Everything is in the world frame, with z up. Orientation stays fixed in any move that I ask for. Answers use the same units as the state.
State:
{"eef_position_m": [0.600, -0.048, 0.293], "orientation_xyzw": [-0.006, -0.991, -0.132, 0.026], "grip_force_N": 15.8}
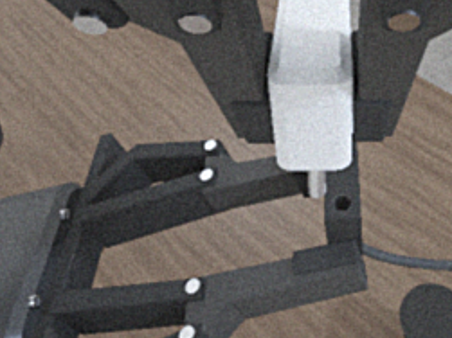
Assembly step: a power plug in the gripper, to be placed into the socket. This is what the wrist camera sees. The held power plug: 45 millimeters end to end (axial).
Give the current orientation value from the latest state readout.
[-0.006, -0.991, -0.132, 0.026]
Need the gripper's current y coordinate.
-0.048 m
